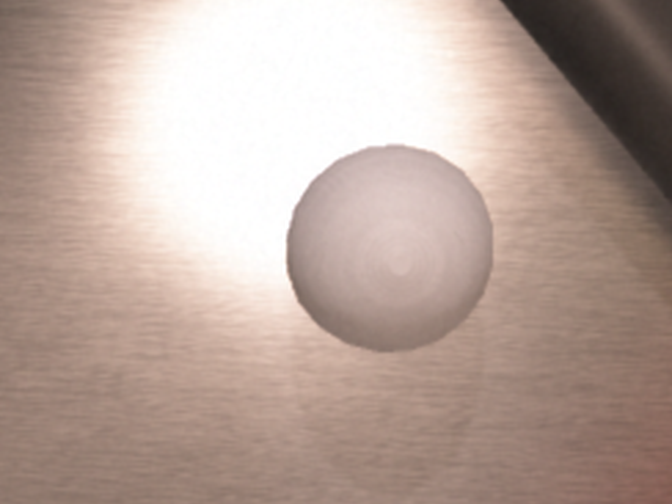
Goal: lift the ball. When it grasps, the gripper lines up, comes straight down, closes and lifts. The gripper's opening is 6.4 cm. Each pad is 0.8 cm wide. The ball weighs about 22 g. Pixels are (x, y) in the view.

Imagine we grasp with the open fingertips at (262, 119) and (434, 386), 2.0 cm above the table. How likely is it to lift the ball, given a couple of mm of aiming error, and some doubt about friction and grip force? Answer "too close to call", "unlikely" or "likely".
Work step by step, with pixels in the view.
Way in: clear.
The fingers overlap it by 2.1 cm from their tips.
Width at the pads: 4.0 cm
Once gripped, the pads press on it about 10° from head-on.
Weight: about 22 g
Center of mass: (388, 248), 0.7 cm horizontally from the middle of where it's gripped
The pads can hold that.
Answer: likely
